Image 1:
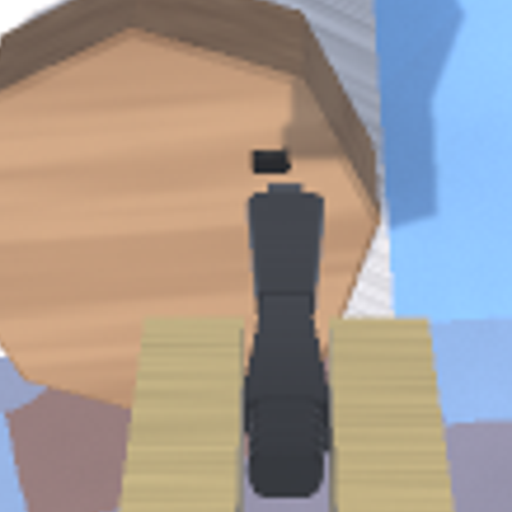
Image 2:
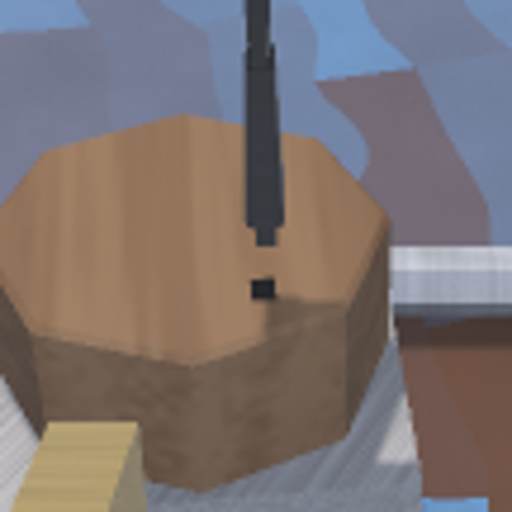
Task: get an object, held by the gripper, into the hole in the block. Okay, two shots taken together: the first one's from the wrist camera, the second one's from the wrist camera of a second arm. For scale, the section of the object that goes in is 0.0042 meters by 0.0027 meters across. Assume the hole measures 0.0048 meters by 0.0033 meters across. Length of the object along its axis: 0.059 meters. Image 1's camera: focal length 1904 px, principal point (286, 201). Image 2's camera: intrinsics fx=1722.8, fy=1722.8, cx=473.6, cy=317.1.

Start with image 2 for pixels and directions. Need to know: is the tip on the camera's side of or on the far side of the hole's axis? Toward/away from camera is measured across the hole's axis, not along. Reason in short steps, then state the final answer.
Image 2: tip at (266, 235), hole at (263, 289)
Image 1: tip at (285, 193), hole at (270, 161)
Let g be the gap along the axis, d the offset away from image 2's camera, and s the offset to the right in image 2
s ≈ 0.7 mm
In image 2 it looks 6.9 mm out along the axis: 0.77 g + 0.63 d = 6.9
In image 1 it looks 1.9 mm across the axis (right is positive): -1.0 d - 0.06 s = 1.9
Solving: g = 10.5 mm, d = -1.9 mm
=> Camera's side
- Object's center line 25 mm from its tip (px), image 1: (285, 296)
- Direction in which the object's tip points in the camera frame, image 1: [0.00, -0.45, 0.89]
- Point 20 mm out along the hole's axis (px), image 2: (258, 167)
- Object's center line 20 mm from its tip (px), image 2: (261, 105)
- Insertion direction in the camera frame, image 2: [-0.05, 0.76, 0.64]
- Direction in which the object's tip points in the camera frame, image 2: [-0.05, 0.76, 0.64]
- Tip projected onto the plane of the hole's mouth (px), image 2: (268, 299)
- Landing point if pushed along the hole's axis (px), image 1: (286, 156)
